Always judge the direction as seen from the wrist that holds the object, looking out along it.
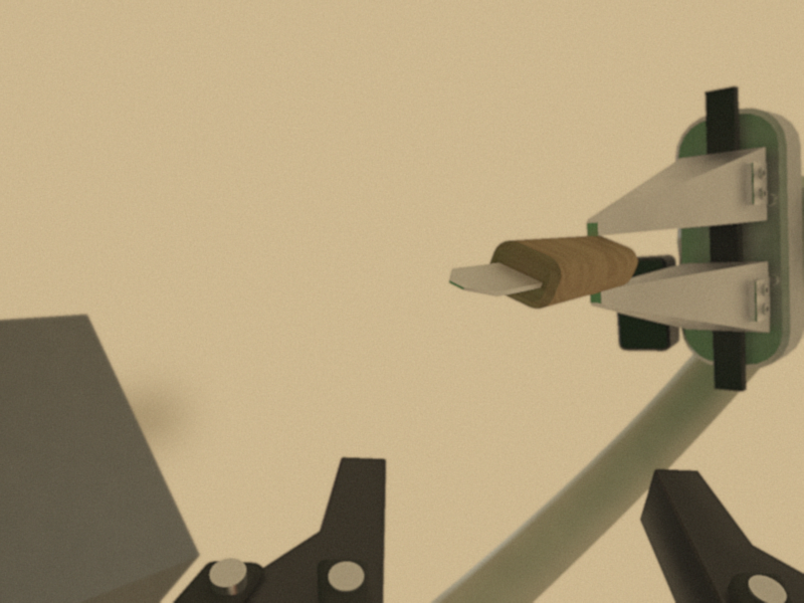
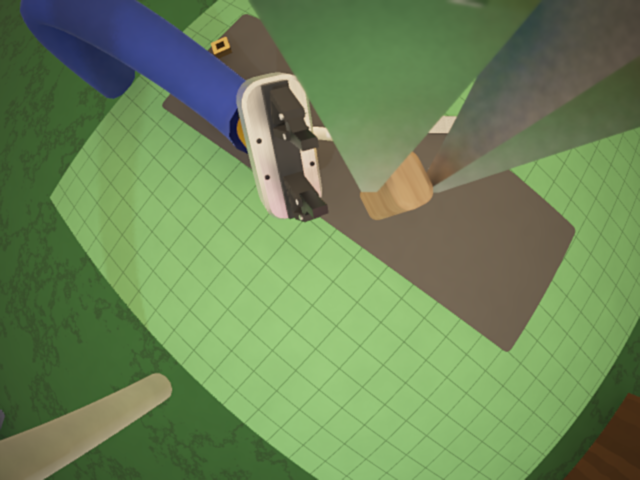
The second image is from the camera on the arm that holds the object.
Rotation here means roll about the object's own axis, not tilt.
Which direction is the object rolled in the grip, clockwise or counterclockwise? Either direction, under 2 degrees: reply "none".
Counterclockwise
